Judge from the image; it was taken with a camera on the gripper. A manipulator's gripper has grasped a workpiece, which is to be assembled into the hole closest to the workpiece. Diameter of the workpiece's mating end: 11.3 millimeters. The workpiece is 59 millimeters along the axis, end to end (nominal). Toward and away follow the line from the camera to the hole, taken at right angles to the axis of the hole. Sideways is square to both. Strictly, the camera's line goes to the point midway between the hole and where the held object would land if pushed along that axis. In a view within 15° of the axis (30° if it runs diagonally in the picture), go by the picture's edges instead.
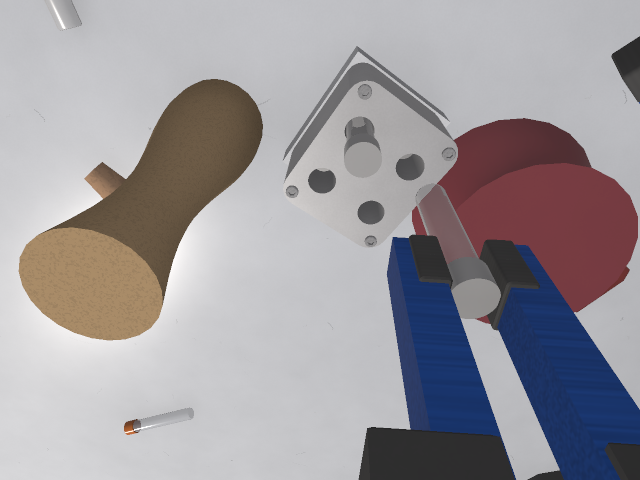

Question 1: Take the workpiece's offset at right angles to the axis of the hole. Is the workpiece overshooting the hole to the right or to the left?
right
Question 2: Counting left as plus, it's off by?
-3.4 mm
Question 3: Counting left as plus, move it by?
3.4 mm
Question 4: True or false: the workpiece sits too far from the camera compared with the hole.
False
